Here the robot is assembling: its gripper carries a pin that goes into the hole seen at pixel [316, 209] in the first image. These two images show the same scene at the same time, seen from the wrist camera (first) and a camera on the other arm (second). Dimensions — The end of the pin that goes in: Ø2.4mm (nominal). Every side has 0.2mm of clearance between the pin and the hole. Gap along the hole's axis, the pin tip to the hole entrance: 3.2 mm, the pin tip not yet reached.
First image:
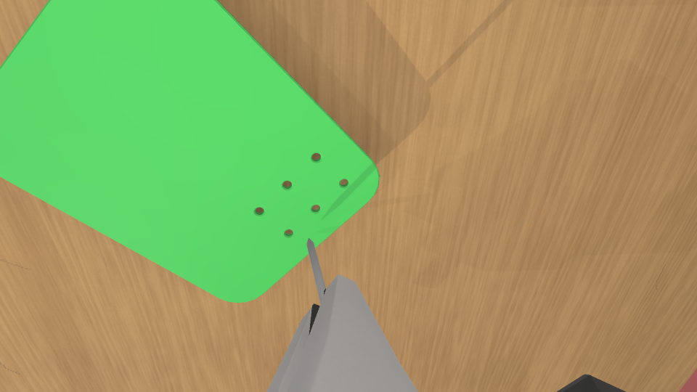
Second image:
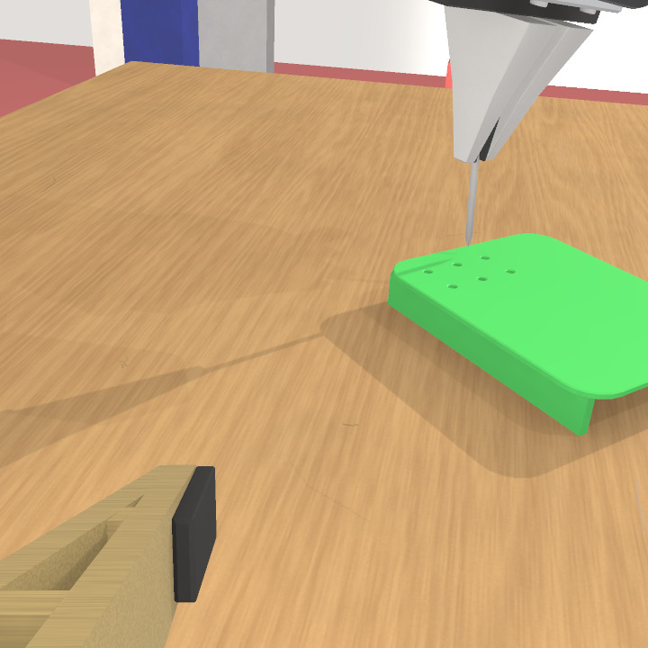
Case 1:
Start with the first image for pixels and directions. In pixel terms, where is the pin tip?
(308, 238)
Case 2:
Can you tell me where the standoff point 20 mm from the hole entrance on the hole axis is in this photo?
(323, 244)
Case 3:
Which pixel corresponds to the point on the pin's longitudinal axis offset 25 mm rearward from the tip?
(320, 285)
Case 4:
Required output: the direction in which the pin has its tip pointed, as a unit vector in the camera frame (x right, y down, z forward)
[-0.23, -0.40, 0.89]
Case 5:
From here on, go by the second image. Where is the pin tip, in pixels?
(467, 246)
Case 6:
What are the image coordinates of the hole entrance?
(457, 264)
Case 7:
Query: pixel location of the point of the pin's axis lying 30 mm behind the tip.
(474, 165)
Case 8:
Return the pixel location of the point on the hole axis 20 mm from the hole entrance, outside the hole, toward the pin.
(464, 209)
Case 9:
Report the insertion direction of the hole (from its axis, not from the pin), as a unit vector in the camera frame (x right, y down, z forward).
[-0.04, 0.88, 0.48]
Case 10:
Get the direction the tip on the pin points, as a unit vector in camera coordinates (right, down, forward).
[0.02, 0.85, 0.53]
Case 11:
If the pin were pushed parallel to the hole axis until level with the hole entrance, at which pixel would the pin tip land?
(466, 254)
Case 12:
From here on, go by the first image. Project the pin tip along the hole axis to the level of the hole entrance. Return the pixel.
(308, 233)
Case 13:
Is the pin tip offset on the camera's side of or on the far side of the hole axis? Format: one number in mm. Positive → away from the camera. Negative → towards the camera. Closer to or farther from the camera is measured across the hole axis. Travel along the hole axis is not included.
8.9
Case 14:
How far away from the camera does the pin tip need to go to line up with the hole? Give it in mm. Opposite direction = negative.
-8.9
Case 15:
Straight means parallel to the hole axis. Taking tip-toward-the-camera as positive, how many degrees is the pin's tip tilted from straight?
-4 degrees
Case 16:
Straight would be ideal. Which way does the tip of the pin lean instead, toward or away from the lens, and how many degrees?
Away from the lens, 4°
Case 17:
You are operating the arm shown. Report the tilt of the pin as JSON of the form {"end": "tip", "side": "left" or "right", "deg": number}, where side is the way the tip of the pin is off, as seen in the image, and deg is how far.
{"end": "tip", "side": "left", "deg": 3}
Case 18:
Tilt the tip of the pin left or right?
Right
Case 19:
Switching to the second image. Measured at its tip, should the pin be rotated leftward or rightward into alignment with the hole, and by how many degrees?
Leftward, 3°
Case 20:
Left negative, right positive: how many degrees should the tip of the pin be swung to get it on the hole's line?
-3°
